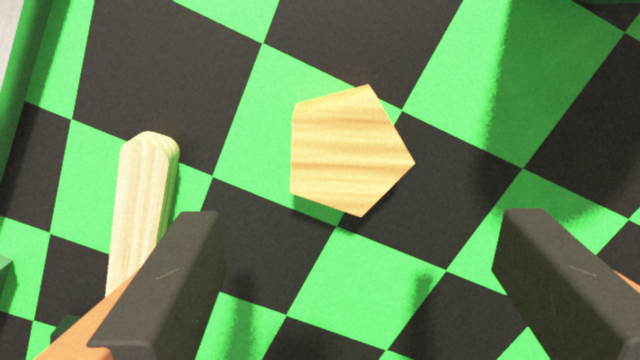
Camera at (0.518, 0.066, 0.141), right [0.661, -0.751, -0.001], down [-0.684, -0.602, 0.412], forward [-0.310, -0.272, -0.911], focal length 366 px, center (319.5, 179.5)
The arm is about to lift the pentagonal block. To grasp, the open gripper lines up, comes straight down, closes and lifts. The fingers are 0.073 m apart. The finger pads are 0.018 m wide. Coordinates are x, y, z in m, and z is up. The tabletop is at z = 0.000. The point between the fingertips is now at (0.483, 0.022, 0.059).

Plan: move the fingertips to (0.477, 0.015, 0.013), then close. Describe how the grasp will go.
It's held firmly, and lifts cleanly.
